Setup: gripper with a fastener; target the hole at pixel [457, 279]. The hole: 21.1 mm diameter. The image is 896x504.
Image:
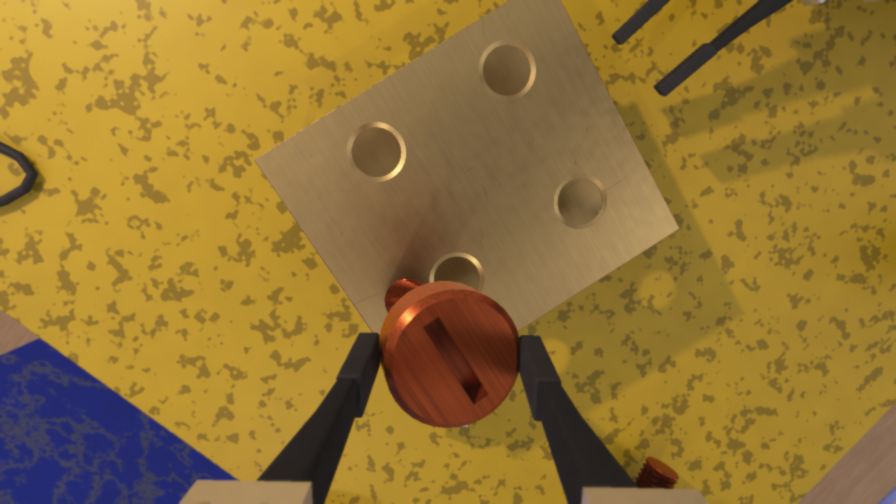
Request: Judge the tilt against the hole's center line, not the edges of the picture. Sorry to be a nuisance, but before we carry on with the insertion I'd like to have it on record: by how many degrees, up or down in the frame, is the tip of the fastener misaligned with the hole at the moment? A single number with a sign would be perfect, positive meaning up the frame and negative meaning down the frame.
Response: -3°
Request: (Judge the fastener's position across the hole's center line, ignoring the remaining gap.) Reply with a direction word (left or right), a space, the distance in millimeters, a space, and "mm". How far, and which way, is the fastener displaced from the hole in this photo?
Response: left 23.0 mm
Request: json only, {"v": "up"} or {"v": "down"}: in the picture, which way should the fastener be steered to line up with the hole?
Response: {"v": "up"}
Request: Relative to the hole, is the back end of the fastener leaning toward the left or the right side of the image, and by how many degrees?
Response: Toward the right side, 7 degrees
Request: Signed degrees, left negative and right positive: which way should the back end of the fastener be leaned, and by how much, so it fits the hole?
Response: -7°
